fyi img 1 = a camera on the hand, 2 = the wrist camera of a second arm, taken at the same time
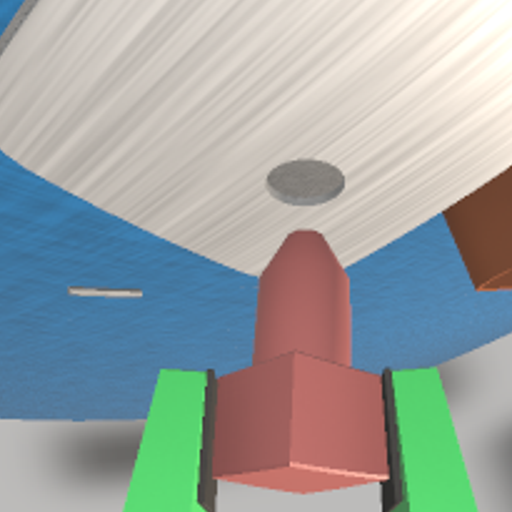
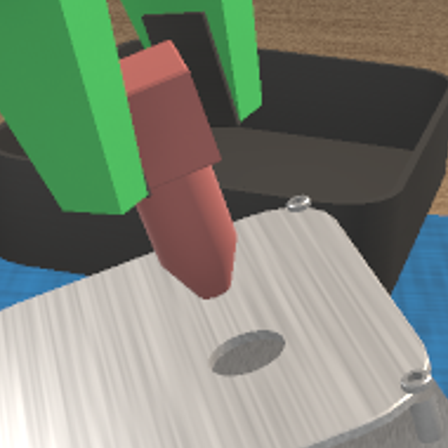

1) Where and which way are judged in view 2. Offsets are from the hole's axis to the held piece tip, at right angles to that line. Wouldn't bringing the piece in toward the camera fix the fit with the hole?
Yes
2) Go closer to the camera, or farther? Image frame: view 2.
Closer.
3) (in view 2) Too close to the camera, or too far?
Too far.
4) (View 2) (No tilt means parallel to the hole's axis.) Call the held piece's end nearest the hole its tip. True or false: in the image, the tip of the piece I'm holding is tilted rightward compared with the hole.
True
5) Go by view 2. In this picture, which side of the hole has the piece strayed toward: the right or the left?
It has strayed toward the left.
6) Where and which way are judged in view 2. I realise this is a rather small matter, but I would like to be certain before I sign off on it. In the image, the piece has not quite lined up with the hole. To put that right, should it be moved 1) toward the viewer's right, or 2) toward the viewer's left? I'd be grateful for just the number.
1
